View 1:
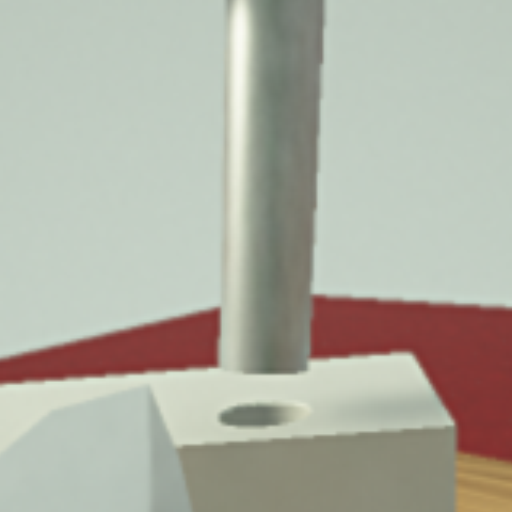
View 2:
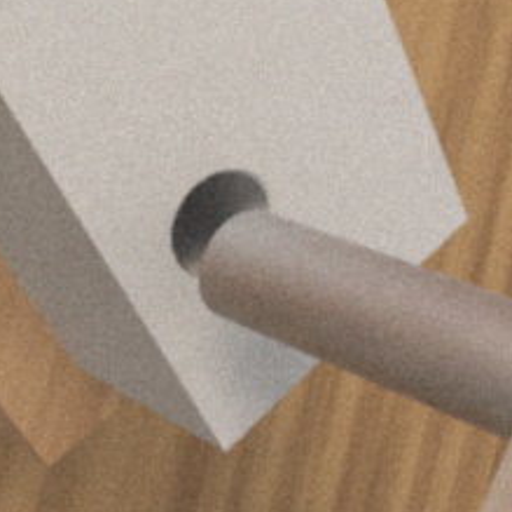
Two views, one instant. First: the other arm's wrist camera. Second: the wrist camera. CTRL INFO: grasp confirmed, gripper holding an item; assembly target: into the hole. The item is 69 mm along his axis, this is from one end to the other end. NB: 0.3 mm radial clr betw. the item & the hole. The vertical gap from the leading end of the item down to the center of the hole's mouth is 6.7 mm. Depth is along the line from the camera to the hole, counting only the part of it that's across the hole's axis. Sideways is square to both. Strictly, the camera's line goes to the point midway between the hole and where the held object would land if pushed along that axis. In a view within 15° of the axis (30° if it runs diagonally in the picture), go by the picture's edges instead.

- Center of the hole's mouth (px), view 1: (264, 413)
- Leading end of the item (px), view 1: (264, 368)
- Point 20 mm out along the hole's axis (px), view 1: (251, 259)
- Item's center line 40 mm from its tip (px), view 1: (274, 22)
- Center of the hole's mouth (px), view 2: (225, 227)
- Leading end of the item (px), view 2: (244, 263)
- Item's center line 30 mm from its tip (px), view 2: (475, 354)
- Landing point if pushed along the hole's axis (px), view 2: (206, 248)
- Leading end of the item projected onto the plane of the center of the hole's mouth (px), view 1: (268, 418)
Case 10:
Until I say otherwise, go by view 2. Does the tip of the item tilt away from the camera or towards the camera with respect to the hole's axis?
Towards
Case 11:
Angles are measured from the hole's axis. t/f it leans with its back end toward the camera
false
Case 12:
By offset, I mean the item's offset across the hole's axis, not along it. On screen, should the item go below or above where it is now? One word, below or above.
above
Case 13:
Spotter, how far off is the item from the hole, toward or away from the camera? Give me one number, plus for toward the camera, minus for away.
+1 mm
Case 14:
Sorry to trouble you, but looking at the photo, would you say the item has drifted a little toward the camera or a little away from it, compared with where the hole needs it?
toward
